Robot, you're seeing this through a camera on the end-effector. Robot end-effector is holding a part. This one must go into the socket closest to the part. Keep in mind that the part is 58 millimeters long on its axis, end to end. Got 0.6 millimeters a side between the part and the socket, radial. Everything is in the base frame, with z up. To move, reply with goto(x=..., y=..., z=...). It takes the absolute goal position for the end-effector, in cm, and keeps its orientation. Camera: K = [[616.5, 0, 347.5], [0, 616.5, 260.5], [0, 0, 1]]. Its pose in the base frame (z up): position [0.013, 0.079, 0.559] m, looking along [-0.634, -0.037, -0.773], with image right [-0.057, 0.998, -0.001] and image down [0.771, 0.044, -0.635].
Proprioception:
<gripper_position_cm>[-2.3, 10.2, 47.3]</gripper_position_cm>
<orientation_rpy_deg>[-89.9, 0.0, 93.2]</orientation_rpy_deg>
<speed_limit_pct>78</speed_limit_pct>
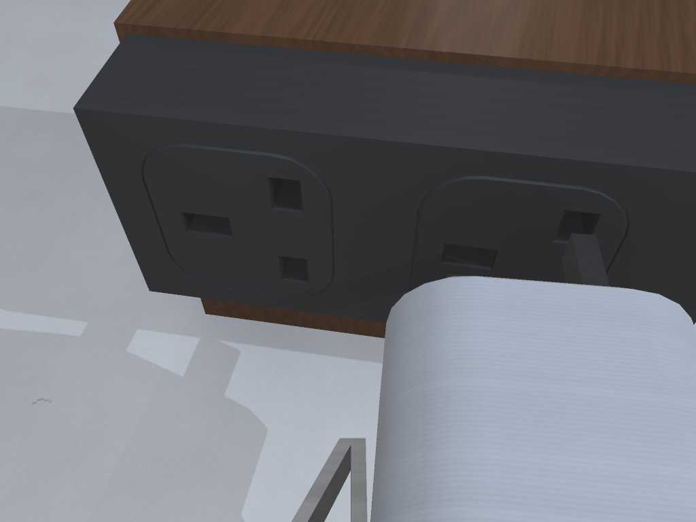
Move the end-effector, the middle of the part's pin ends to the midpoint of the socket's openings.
goto(x=-2.9, y=10.3, z=47.3)

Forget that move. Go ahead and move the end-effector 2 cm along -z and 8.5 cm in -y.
goto(x=-2.3, y=1.7, z=45.3)
